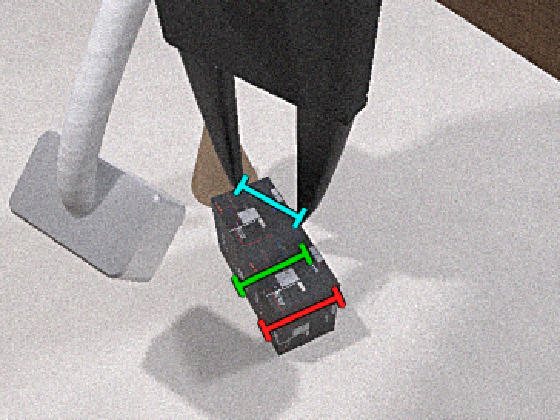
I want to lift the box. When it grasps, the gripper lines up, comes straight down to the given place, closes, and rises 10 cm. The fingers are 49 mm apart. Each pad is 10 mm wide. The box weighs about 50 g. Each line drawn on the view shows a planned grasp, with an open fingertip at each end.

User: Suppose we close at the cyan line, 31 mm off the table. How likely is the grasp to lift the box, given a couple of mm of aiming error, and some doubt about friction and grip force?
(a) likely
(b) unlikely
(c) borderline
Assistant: b
